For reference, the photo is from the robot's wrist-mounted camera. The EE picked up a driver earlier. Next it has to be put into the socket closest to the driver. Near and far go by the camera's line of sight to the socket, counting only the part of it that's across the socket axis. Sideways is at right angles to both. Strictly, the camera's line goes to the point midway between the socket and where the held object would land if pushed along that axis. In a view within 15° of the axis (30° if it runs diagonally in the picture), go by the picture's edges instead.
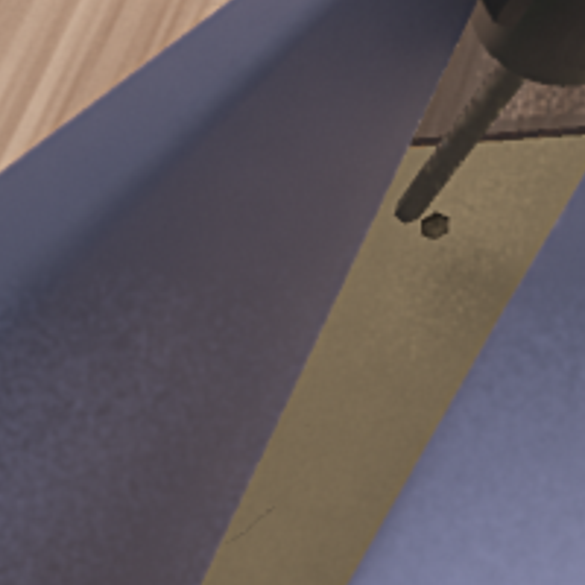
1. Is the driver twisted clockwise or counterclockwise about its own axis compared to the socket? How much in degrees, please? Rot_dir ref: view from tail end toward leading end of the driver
Hard to tell from this view: probably between 19° clockwise and 11° counterclockwise. I'd look again from closer, or from another side.

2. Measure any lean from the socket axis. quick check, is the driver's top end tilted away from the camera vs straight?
no

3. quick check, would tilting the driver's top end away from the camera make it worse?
no

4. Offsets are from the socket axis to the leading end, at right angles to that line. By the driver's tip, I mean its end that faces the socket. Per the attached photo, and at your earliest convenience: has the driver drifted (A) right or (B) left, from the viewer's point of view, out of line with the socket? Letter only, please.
B

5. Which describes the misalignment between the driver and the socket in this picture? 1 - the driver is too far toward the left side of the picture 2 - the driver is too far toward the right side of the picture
1

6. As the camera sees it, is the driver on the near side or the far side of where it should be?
the near side

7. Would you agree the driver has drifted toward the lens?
Yes

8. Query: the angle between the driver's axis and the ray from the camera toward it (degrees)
17°

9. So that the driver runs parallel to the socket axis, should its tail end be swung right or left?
Left

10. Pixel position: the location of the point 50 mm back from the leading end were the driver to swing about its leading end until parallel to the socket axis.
(314, 38)

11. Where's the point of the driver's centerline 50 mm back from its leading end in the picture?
(504, 81)

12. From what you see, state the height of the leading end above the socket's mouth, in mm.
11 mm

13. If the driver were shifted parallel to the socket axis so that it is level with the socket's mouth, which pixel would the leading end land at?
(422, 240)

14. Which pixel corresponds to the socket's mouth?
(435, 226)
